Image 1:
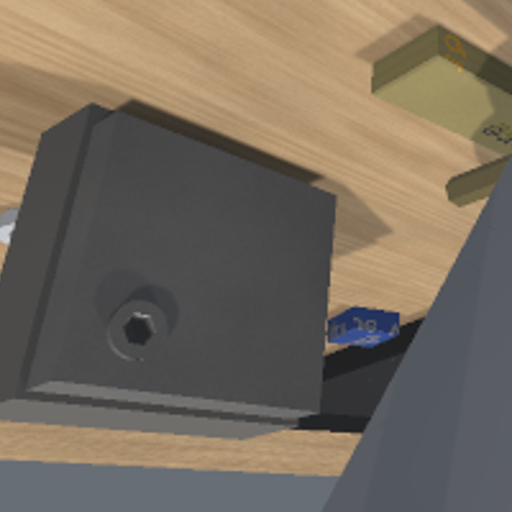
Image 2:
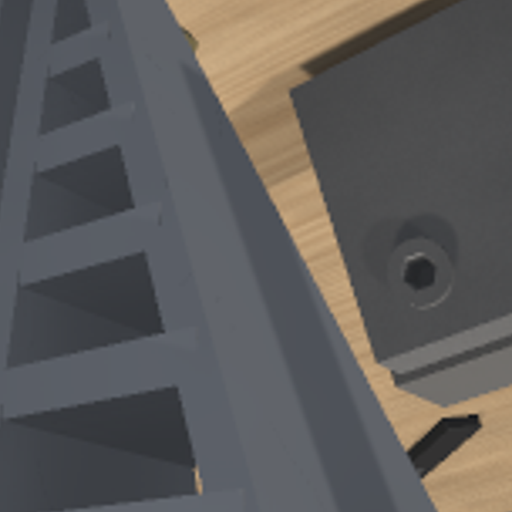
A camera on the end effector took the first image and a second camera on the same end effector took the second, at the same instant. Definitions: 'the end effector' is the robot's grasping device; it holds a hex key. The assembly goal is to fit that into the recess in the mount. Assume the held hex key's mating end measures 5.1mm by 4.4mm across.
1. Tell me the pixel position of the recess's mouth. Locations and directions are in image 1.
[139, 329]
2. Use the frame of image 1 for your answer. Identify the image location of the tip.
[454, 193]
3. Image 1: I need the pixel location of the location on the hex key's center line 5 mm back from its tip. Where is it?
[478, 183]
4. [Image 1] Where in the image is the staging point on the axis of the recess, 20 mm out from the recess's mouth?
[203, 305]
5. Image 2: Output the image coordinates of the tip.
[183, 51]
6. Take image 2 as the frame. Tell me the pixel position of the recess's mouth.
[418, 271]
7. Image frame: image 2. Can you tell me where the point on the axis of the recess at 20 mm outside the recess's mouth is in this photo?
[363, 238]
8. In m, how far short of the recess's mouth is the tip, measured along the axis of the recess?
0.075 m
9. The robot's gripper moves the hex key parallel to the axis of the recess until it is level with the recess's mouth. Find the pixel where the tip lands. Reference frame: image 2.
[434, 222]
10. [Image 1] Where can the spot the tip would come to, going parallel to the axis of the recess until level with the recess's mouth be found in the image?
[172, 301]
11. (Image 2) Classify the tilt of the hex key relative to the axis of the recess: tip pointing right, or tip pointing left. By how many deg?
Can't tell exactly from this view: somewhere between 30 deg left and 7 deg right. I'd look again from closer, or from another side.
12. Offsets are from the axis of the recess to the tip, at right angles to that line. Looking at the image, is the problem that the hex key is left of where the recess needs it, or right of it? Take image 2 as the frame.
It's right of it.
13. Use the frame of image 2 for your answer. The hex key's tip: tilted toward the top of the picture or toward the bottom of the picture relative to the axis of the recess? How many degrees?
Unclear from this view: probably between 22 deg up and 15 deg down. I'd look again from closer, or from another side.
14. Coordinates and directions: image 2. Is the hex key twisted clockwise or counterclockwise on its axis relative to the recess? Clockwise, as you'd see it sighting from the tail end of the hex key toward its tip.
Clockwise
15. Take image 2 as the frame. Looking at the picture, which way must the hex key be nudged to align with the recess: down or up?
Down
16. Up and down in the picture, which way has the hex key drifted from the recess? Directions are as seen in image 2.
Up
